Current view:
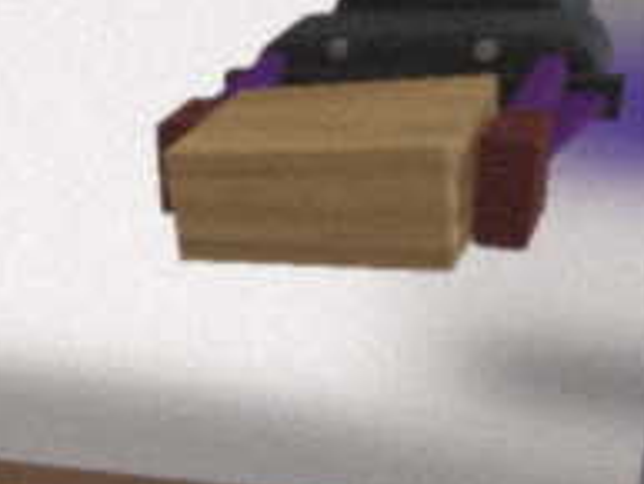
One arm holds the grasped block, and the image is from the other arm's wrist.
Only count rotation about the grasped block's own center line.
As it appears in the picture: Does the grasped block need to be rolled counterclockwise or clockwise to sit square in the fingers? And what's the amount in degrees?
5.1° clockwise
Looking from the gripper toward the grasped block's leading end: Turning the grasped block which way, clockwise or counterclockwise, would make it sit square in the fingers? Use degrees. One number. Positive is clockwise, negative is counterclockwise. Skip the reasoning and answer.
-5.1
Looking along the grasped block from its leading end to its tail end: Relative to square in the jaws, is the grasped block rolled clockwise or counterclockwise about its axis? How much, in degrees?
5.1° counterclockwise
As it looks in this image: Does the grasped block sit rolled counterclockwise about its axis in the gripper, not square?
yes
